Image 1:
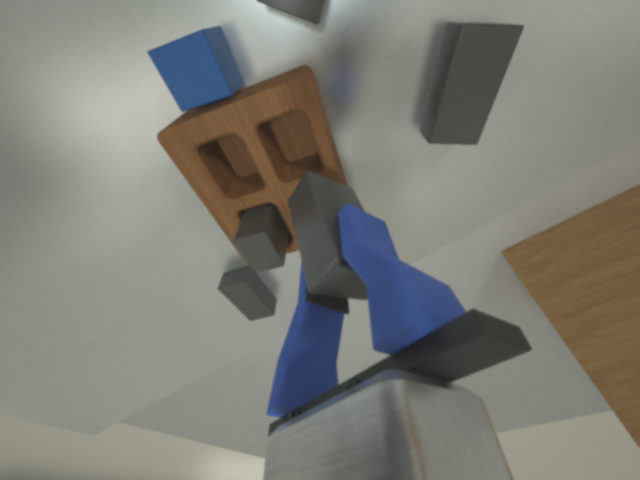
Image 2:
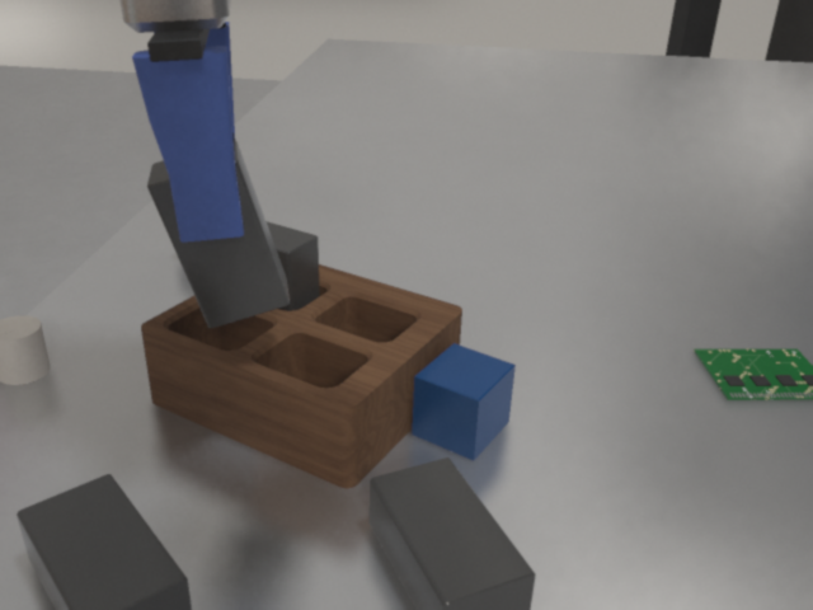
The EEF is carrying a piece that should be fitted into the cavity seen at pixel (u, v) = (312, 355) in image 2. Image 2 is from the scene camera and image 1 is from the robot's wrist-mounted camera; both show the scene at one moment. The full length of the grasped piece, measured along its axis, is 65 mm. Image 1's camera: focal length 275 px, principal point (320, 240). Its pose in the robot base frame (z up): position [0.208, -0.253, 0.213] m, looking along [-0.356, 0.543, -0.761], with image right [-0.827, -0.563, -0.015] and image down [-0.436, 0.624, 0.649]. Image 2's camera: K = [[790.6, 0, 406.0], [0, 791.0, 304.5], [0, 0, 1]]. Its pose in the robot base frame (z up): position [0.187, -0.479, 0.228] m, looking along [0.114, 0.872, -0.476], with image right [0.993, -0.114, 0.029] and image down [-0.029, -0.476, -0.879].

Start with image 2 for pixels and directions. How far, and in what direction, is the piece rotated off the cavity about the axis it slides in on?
42 degrees counterclockwise
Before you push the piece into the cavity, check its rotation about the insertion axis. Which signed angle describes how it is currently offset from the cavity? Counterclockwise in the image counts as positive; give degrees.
+42°
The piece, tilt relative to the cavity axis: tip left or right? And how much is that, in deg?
right, 15°
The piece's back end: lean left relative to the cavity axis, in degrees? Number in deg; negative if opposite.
15
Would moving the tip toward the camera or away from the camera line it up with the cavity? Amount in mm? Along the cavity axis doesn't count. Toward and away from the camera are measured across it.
toward, 4.4 mm
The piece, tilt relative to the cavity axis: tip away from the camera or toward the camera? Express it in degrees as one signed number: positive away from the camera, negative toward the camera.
2
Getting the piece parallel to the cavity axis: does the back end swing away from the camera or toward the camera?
away
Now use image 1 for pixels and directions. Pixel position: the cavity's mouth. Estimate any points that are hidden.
(290, 151)
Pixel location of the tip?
(320, 195)
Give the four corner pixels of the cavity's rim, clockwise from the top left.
(252, 127), (302, 108), (325, 172), (280, 186)
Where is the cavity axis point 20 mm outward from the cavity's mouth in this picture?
(287, 164)
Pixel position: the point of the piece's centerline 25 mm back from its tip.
(331, 222)
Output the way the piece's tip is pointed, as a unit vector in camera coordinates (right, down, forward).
[-0.22, -0.71, 0.67]
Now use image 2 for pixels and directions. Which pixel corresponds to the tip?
(249, 303)
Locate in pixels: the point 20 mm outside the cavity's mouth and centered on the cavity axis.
(311, 315)
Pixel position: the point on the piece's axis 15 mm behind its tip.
(237, 273)
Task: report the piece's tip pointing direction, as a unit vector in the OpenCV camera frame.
[0.22, 0.82, 0.53]
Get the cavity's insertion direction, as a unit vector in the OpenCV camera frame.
[-0.03, 0.88, 0.48]
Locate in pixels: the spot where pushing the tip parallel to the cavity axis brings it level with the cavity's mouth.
(252, 353)
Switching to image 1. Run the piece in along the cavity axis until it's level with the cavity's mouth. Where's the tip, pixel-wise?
(321, 175)
